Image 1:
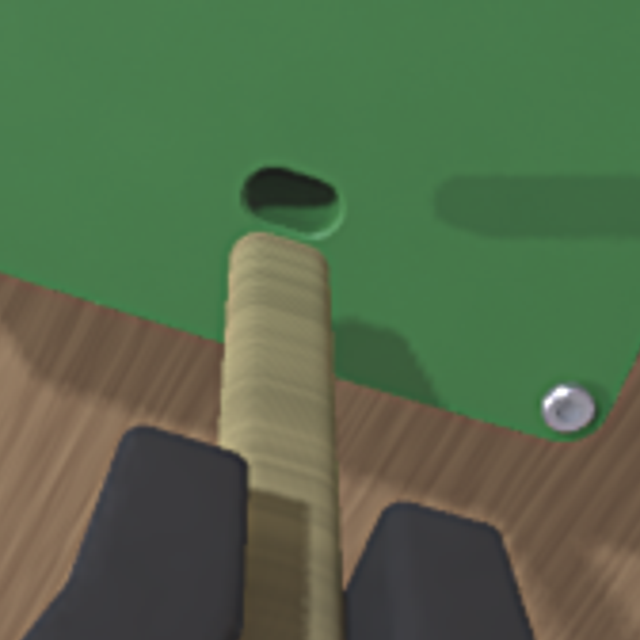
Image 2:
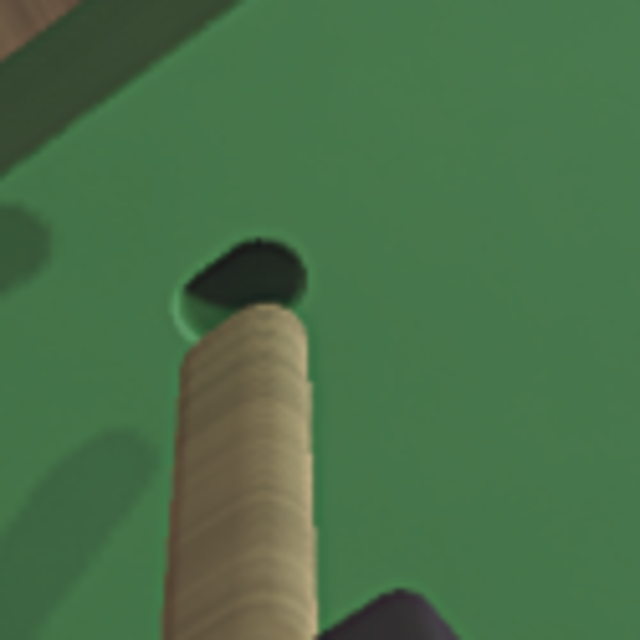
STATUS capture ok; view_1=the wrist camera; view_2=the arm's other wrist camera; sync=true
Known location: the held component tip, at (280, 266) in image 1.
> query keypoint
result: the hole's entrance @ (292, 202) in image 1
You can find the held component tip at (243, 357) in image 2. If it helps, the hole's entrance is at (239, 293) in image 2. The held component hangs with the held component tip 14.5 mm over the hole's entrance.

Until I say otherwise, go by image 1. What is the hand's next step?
Move the held component 1 mm right. Then guide it straight in.
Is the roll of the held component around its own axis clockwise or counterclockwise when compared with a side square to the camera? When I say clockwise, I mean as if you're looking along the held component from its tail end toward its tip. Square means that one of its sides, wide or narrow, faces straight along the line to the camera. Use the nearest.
Clockwise
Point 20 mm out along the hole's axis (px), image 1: (293, 288)
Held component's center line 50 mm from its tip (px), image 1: (277, 559)
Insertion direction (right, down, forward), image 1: [0.00, -0.33, 0.95]
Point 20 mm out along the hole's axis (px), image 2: (236, 407)
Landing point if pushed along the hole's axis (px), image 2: (244, 279)
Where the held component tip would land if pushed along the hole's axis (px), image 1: (280, 205)
